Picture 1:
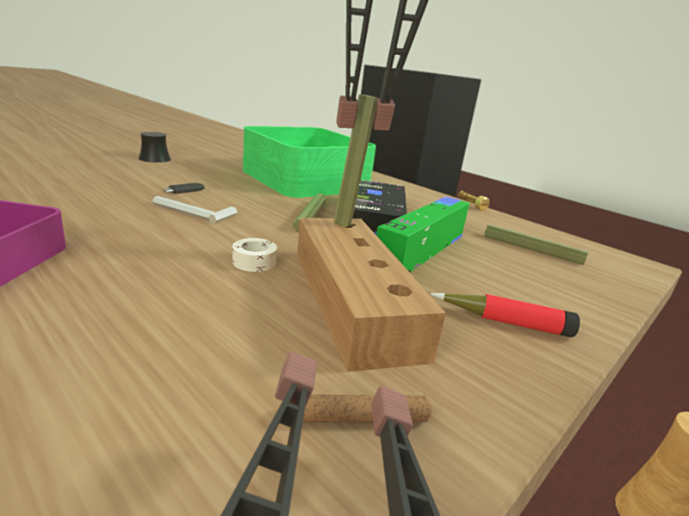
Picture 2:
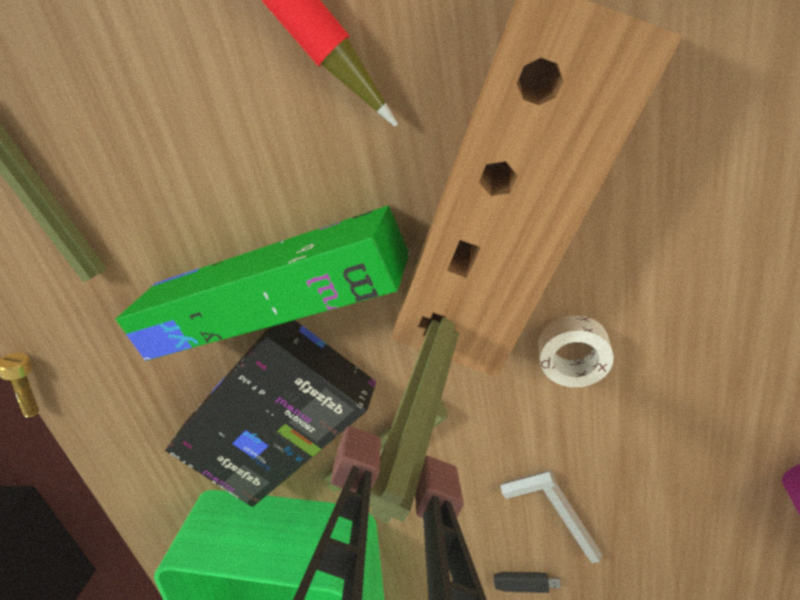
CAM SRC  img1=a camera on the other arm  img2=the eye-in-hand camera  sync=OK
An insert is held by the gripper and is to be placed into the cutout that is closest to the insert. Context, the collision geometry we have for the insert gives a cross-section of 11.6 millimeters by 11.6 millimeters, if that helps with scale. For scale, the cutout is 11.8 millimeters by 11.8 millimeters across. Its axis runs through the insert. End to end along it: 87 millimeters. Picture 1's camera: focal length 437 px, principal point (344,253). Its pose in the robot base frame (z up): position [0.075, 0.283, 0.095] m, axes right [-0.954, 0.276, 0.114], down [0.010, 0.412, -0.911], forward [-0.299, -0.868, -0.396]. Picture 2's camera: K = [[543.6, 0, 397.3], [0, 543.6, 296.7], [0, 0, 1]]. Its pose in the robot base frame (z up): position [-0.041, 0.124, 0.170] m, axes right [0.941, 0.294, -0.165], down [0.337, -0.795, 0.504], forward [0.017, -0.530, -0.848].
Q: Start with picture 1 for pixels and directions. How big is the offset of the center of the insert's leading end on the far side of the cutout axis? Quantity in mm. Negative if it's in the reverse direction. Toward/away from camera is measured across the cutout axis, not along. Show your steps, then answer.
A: Picture 1: tip at (342,223), cutout at (347,224)
Picture 2: tip at (443,330), cutout at (434,326)
Let g be the gap along the axis, d the offset away from picture 1's camera, and s the offset to the right in picture 1
s ≈ -3.7 mm
In picture 1 it looks 0.2 mm out along the axis: 0.94 g + 0.33 d = 0.2
In picture 2 it looks 0.9 mm out along the axis: 0.56 g + 0.73 d - 0.4 s = 0.9
Solving: g = 0.7 mm, d = -1.3 mm
Final answer: -1.3
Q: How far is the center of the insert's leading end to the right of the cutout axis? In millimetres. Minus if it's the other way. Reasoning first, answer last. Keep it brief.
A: Tip at (342,223), cutout at (347,224)
Gap along the axis ≈ 0.6 mm
Pushed straight in, it lands at (342,224)
Its miss has a component of 5.2 px left
Scale that way ≈ 1.41 px/mm
Offset = 5.2 / 1.41 = 3.7 mm
Final answer: -3.7
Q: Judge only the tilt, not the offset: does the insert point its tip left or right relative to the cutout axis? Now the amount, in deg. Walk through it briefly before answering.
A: Tip at (342,223)
50 mm back along its center line: (356,153)
If it were straight, that would be at (350,153)
The difference has a component of 6.0 px right
At about 1.51 px/mm, that's 6.0 / 1.51 = 4.0 mm
Its rear end leans asin(4.0 / 50) = 5° that way, so its tip points left
Final answer: Left, 5 deg
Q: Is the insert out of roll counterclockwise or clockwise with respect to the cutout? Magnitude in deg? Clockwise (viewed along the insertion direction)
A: Clockwise, 4 deg
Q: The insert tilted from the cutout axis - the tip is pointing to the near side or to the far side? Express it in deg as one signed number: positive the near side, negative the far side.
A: 1
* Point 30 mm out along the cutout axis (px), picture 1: (352,183)
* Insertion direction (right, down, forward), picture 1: [-0.11, 0.91, 0.40]
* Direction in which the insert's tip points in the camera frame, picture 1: [-0.19, 0.91, 0.37]
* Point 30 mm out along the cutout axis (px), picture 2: (425,374)
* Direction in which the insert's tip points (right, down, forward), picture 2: [0.24, -0.47, 0.85]
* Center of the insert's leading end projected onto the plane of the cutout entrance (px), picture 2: (443,330)
